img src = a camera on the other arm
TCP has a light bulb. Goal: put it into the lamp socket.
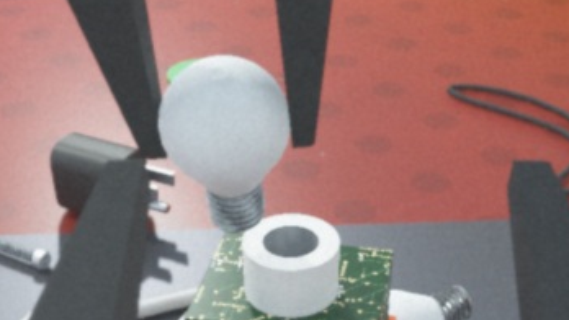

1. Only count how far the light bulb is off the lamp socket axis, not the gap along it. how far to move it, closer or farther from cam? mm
farther, 1 mm
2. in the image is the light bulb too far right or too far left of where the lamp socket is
too far left
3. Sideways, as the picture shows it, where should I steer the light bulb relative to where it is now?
Further right
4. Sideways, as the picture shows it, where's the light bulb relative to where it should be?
Too far left
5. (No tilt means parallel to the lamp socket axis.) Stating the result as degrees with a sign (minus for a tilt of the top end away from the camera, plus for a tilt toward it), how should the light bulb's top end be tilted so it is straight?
-16°
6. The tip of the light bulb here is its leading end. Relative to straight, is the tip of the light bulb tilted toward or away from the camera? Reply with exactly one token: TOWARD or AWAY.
AWAY
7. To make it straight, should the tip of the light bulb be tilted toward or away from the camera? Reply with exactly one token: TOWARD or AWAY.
TOWARD
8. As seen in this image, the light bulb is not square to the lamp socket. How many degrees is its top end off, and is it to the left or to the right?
3 degrees, to the left
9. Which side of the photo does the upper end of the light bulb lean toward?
The left.
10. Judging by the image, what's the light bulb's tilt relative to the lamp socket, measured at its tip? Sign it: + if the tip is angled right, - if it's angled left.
3°
